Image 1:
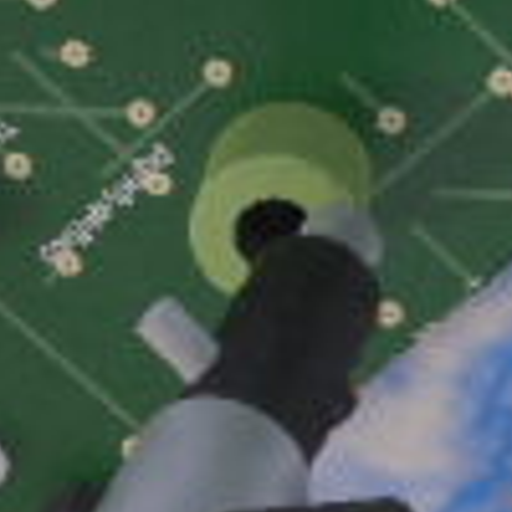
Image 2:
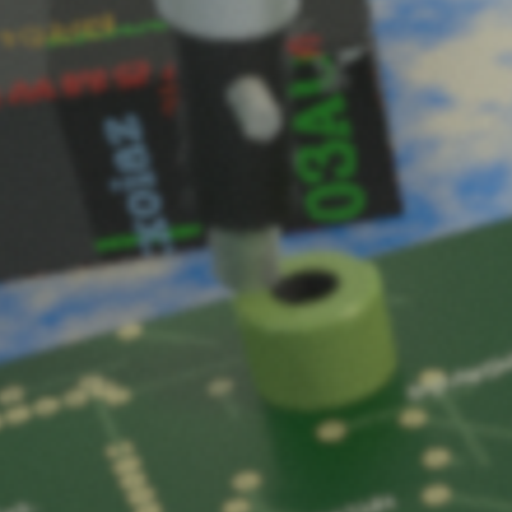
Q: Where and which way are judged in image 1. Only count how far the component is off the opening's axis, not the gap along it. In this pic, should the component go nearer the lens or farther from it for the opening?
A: Farther

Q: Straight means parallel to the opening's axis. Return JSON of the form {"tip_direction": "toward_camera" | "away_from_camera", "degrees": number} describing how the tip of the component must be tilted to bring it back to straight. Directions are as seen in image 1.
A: {"tip_direction": "away_from_camera", "degrees": 2.8}

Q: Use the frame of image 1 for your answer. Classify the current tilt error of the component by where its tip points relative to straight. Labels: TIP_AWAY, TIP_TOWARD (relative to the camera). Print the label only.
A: TIP_TOWARD

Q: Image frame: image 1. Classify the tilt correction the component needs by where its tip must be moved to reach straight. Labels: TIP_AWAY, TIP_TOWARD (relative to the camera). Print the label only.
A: TIP_AWAY

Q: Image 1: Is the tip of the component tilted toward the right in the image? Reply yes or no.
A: yes

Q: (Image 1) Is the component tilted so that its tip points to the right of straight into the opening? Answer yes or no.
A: yes

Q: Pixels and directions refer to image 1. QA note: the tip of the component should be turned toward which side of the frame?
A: Left

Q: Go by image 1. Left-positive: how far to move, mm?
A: 5 mm
